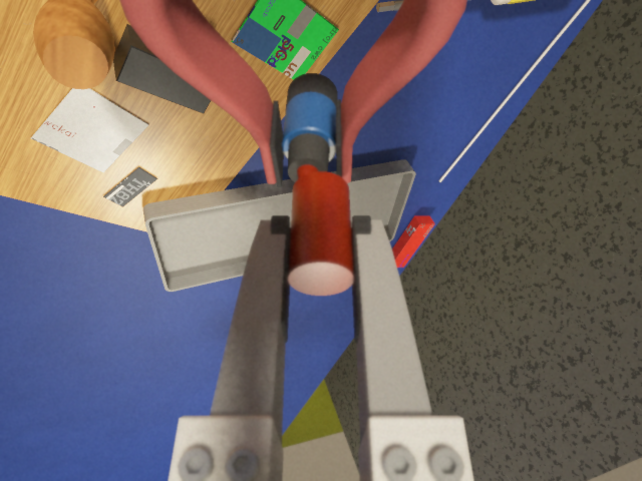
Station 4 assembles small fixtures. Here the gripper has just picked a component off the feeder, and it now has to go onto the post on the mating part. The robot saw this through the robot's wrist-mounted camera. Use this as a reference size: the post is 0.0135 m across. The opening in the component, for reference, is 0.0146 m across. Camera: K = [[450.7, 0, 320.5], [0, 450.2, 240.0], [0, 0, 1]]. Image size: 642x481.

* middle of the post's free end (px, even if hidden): [306, 189]
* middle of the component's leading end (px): [320, 190]
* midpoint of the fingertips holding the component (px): [321, 229]
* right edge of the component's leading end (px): [349, 191]
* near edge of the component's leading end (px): [322, 170]
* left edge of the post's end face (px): [299, 188]
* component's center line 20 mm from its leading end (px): [320, 245]
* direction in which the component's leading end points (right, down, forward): [0.00, -0.82, 0.58]
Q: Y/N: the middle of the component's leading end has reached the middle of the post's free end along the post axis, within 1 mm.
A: yes
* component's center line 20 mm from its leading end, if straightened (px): [318, 245]
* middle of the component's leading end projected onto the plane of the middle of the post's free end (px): [321, 189]
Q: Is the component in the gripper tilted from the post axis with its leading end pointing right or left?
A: left
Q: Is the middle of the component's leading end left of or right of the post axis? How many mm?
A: 4.3 mm right
